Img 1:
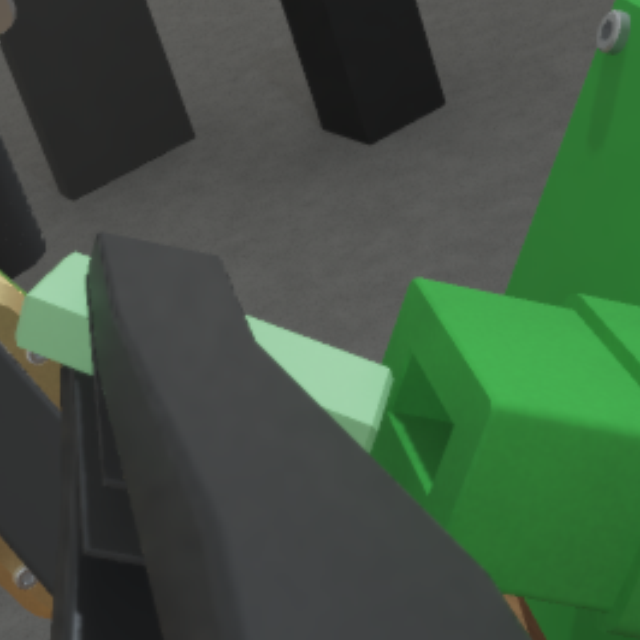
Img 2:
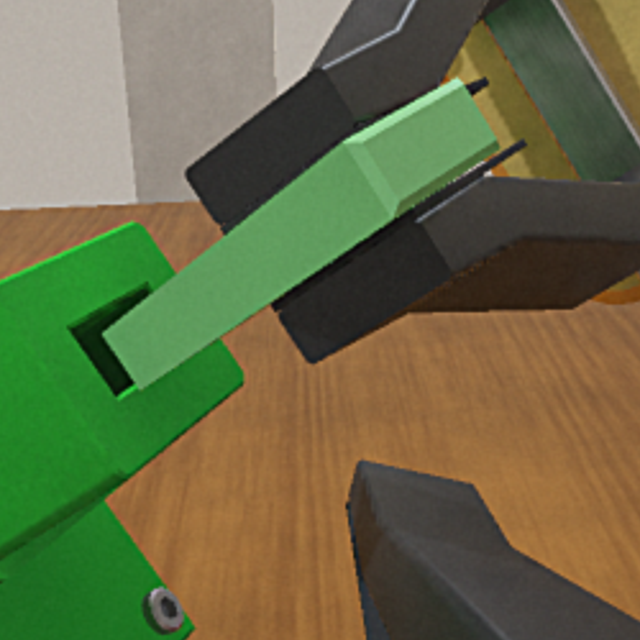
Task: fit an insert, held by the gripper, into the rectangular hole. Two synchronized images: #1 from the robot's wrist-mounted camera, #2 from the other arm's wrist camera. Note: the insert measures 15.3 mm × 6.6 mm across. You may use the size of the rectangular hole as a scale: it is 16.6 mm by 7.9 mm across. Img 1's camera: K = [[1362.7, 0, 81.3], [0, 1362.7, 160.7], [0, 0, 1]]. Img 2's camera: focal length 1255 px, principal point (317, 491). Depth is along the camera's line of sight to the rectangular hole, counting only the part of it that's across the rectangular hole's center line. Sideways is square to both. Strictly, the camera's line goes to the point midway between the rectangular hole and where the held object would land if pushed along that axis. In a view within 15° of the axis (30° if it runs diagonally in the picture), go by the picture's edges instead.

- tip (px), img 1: (378, 423)
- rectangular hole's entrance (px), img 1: (418, 417)
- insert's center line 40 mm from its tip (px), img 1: (52, 299)
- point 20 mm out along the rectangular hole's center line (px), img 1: (246, 384)
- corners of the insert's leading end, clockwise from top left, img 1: (393, 379), (377, 431), (363, 471), (380, 416)
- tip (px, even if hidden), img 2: (170, 331)
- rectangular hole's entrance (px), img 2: (133, 338)
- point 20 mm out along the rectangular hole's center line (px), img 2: (277, 236)
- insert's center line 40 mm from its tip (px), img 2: (421, 149)
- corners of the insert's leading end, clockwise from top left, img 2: (108, 339), (201, 283), (228, 324), (137, 382)
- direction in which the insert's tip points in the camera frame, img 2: [-0.57, 0.25, 0.78]
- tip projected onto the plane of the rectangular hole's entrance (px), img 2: (142, 351)
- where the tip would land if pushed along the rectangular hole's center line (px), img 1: (413, 430)
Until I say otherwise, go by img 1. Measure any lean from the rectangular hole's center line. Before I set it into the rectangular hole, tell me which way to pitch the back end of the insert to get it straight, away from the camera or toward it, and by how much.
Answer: Toward the camera by 20°
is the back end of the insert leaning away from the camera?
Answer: yes
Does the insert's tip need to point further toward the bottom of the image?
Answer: No
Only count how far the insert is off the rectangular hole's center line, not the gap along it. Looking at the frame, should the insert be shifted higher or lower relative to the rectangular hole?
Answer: Higher
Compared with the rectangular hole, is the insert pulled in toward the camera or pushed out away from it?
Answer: Pushed out
